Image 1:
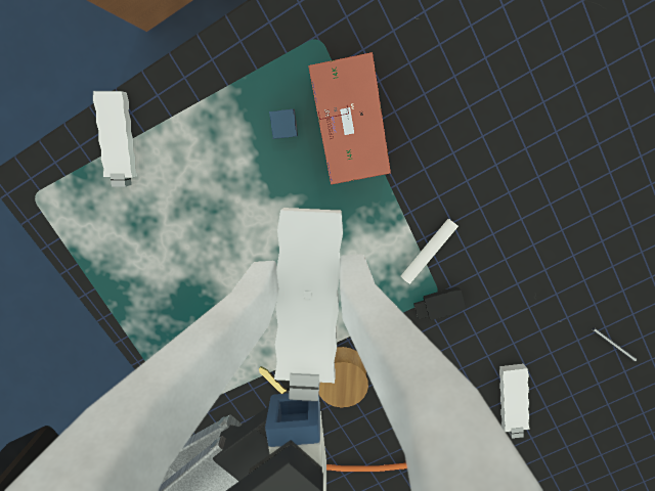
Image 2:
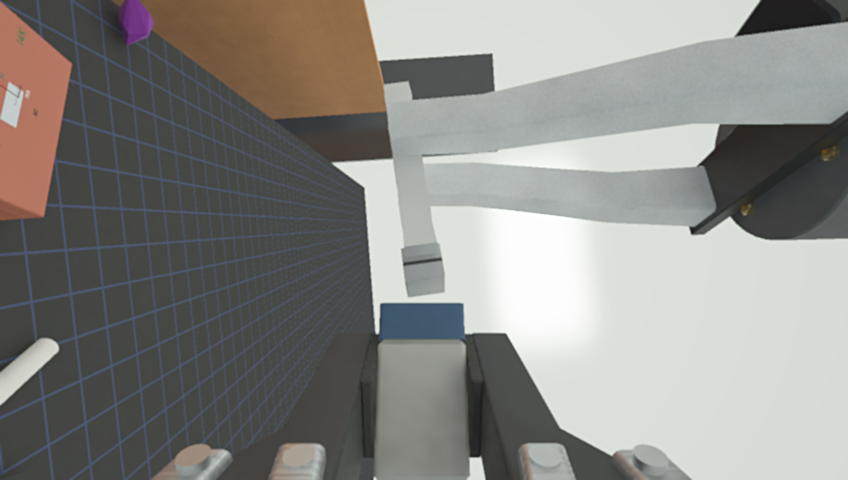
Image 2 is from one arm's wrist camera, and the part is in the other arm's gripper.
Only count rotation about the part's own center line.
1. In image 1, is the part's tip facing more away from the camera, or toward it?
Away
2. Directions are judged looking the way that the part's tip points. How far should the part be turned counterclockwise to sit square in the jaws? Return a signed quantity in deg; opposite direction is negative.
-1
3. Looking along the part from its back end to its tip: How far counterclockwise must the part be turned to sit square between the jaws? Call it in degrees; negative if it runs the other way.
-1
